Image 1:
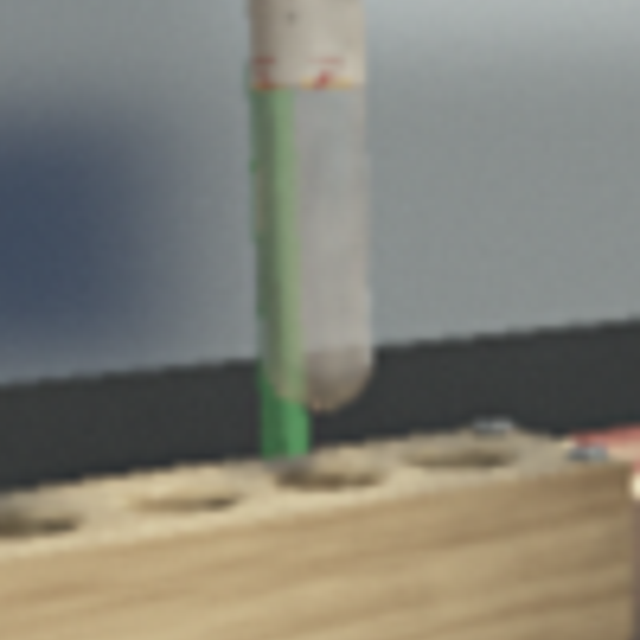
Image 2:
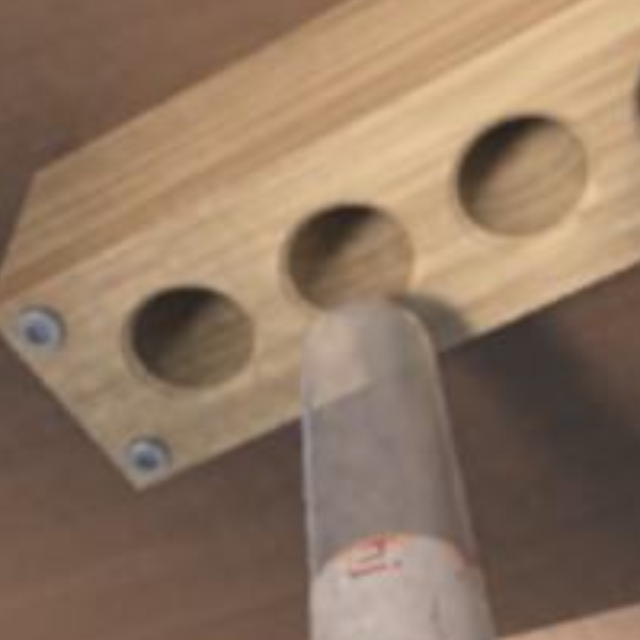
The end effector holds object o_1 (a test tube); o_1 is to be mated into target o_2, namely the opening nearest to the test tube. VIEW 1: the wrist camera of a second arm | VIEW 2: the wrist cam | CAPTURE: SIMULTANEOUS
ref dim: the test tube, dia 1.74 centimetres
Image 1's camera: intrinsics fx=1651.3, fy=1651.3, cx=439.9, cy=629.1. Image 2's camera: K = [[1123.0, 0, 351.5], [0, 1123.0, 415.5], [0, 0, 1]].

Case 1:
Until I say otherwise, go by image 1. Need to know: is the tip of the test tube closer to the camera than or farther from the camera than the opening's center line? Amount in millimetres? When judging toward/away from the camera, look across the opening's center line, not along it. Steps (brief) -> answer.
Image 1: tip at [318, 406], opening at [326, 478]
Image 2: tip at [362, 329], opening at [352, 267]
Let g be the gap along the axis, d the offset away from image 1's camera, and s the offset to the right in image 1
s ≈ -0.9 mm
In image 1 it looks 11.6 mm out along the axis: 0.98 g + 0.21 d = 11.6
In image 2 it looks 8.5 mm out along the axis: 0.51 g + 0.85 d - 0.13 s = 8.5
Solving: g = 11.2 mm, d = 3.2 mm
=> 3.2 mm farther
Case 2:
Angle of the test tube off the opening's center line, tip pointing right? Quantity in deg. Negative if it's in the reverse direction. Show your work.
Tip at [318, 406]
50 mm back along its center line: [308, 81]
If it were straight, that would be at [308, 81]
The difference has a component of 0.0 px right
At about 6.54 px/mm, that's 0.0 / 6.54 = 0.0 mm
Its tail end leans asin(0.0 / 50) = 0° that way
=> 0
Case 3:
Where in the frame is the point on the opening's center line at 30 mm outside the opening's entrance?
[320, 290]
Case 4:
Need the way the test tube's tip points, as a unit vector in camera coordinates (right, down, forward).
[0.01, 0.96, 0.30]
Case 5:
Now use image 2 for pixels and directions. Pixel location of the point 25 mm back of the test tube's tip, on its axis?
[378, 447]
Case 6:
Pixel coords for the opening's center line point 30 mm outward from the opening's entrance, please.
[368, 393]
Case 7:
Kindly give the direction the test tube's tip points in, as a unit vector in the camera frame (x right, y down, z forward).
[-0.06, -0.61, 0.79]
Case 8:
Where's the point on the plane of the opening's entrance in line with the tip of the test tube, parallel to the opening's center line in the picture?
[357, 286]
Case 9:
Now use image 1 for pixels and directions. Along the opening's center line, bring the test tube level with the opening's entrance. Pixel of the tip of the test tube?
[321, 474]
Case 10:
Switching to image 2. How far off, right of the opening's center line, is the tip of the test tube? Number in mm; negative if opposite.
0.4
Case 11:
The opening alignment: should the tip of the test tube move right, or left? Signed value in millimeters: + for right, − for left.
-0.4
